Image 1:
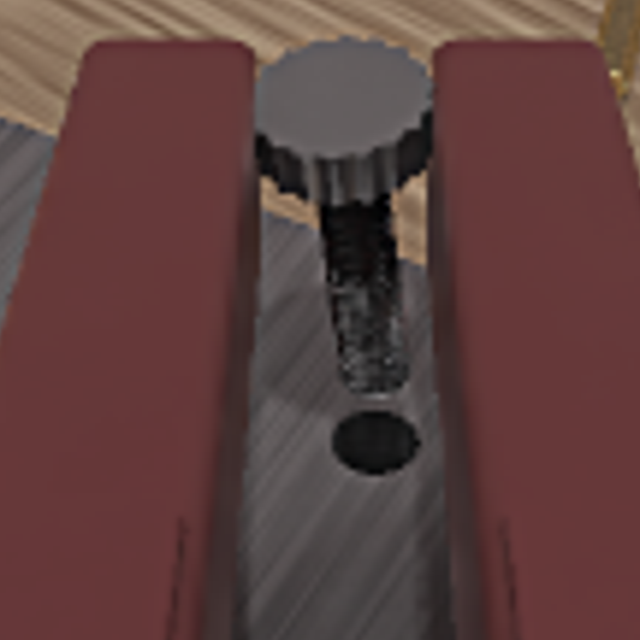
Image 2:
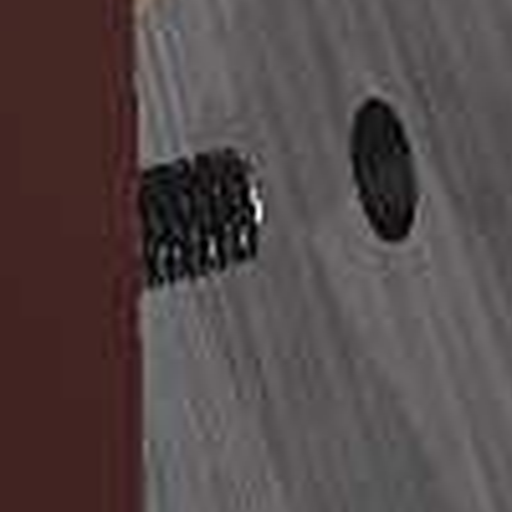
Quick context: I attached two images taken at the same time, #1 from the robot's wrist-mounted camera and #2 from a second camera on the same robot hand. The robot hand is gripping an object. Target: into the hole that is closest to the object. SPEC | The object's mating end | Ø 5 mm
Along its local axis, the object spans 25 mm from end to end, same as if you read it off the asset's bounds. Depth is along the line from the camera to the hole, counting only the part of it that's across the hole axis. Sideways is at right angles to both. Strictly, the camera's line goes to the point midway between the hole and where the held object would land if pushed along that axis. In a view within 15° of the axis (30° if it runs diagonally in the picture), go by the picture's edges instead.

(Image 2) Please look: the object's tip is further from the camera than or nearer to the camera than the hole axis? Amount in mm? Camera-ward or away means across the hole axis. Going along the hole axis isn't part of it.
nearer, 0.6 mm

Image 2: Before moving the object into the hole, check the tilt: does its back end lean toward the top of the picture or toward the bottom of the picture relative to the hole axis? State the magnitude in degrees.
down, 5 degrees

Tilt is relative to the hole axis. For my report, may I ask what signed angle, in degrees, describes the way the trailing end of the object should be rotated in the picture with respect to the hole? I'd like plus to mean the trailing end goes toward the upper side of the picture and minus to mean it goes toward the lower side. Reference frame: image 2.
+5°
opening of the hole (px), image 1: (375, 442)
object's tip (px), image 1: (376, 374)
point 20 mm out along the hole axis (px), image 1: (377, 229)
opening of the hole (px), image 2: (383, 170)
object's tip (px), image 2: (244, 204)
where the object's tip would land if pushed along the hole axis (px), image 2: (390, 181)
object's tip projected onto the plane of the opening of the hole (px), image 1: (375, 450)

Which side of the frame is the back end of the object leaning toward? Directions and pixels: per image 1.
Left
